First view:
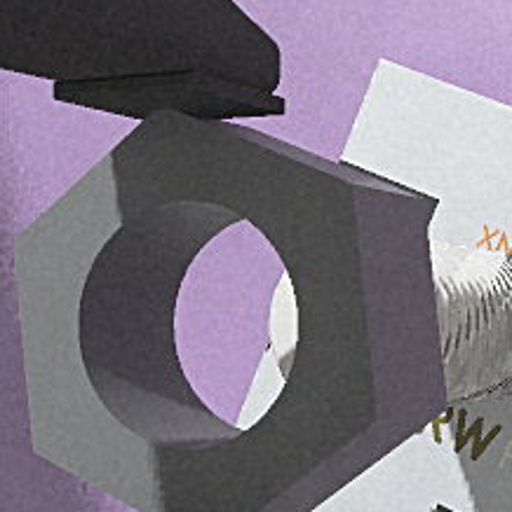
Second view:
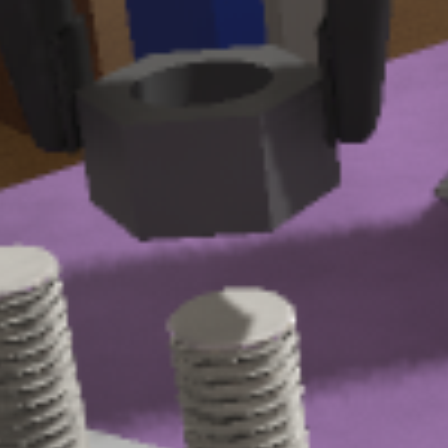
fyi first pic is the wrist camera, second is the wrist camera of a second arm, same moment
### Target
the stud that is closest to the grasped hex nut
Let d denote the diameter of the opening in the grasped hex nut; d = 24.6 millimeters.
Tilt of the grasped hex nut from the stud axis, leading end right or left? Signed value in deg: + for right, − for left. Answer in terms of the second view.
0
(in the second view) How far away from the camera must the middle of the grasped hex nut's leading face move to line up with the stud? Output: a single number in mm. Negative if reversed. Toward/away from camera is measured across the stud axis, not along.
+0.1
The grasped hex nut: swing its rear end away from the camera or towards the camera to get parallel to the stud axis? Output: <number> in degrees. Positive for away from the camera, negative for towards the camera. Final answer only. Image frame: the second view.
0
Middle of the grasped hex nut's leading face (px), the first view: (271, 325)
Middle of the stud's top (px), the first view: (351, 324)
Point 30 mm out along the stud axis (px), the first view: (246, 325)
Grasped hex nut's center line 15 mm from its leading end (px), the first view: (209, 325)
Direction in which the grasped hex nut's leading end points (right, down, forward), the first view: [0.47, 0.00, 0.89]
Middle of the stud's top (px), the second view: (230, 314)
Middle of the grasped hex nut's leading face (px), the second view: (215, 194)
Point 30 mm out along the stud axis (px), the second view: (210, 160)
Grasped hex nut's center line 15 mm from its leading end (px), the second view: (205, 112)
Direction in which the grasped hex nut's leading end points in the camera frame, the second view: [0.09, 0.90, 0.44]
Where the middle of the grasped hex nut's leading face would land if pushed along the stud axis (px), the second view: (230, 314)
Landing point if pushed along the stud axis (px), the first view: (351, 324)
